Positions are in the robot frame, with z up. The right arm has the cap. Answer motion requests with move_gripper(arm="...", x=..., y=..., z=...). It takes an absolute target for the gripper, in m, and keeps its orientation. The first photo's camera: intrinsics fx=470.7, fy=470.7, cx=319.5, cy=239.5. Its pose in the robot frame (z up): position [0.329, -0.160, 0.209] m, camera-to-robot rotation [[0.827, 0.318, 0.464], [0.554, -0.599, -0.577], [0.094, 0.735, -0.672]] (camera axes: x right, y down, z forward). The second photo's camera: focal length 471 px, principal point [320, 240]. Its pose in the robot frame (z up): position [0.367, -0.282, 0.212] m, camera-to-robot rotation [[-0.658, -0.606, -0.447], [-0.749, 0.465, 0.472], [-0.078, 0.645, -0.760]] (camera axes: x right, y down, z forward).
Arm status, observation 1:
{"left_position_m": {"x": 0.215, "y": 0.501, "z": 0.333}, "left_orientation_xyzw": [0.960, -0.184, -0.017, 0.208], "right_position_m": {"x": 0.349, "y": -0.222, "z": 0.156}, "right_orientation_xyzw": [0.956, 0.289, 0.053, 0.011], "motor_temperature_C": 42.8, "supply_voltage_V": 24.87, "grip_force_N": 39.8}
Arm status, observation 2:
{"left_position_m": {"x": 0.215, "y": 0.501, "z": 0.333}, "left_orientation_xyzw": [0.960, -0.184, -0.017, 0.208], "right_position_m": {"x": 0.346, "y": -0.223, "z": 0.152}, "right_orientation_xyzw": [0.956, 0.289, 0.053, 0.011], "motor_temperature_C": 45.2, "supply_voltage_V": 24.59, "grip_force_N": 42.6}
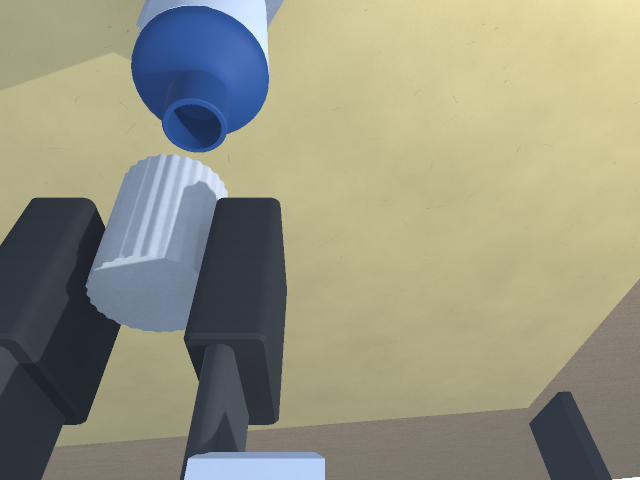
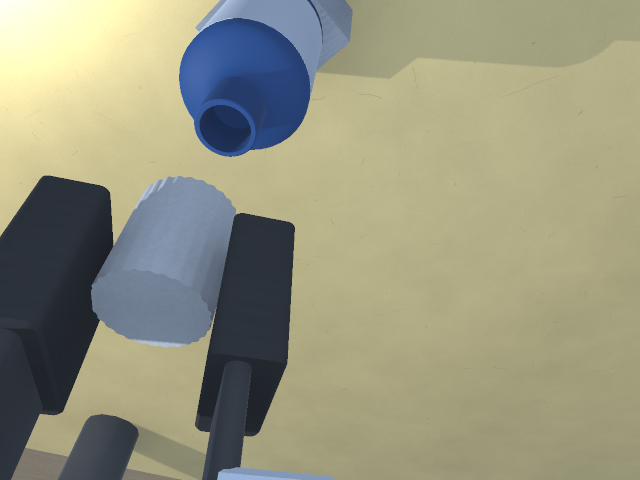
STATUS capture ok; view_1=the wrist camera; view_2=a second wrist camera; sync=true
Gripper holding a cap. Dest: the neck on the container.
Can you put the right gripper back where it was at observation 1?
move_gripper(arm="right", x=0.349, y=-0.222, z=0.156)

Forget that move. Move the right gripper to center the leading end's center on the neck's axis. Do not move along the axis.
move_gripper(arm="right", x=0.349, y=-0.226, z=0.152)
